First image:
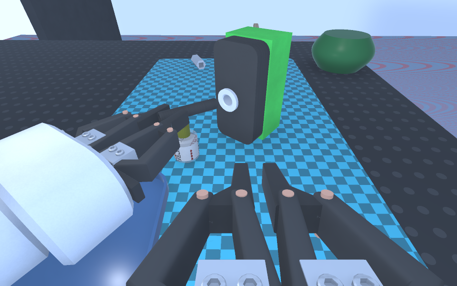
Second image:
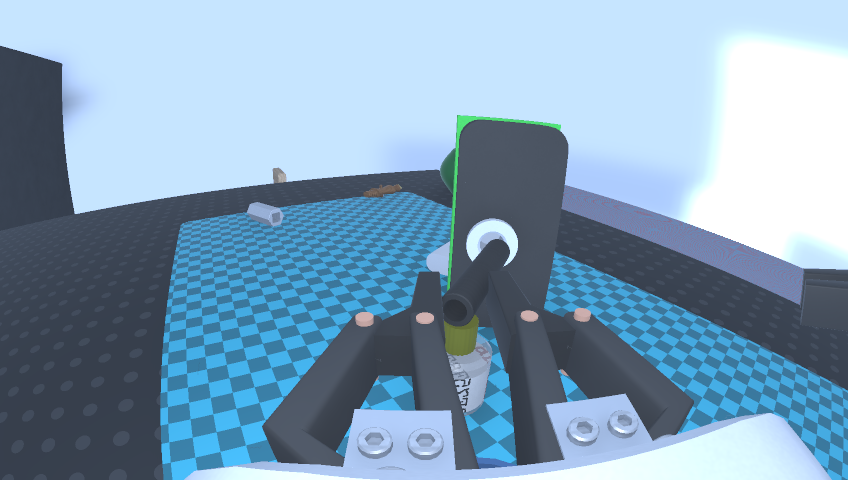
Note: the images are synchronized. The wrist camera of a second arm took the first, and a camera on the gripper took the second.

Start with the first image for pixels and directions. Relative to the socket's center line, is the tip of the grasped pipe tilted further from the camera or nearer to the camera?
Nearer
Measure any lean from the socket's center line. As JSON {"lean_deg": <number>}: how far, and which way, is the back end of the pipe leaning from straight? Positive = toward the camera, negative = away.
{"lean_deg": -14}
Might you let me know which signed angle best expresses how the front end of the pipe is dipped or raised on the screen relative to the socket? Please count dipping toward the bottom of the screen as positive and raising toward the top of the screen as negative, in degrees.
+13°
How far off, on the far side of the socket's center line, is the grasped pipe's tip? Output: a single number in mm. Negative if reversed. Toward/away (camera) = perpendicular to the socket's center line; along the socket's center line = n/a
-2.8
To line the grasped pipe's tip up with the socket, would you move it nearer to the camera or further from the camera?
Further
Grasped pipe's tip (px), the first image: (215, 103)
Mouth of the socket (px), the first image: (226, 100)
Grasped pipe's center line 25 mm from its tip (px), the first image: (192, 109)
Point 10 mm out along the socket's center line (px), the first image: (220, 104)
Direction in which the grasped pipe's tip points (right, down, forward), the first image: [0.84, -0.31, 0.44]
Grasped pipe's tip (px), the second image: (497, 251)
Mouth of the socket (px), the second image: (492, 245)
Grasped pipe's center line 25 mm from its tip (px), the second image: (483, 271)
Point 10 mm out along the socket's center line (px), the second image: (494, 253)
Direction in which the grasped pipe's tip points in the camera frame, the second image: [0.40, -0.28, 0.87]
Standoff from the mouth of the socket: 18.7 mm
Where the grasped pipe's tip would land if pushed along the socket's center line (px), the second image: (493, 236)
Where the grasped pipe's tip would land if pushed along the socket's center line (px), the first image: (226, 96)
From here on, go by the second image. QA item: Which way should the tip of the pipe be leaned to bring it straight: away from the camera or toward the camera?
The tip should be leaned 9° toward the camera.
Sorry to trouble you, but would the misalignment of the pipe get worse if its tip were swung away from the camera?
Yes
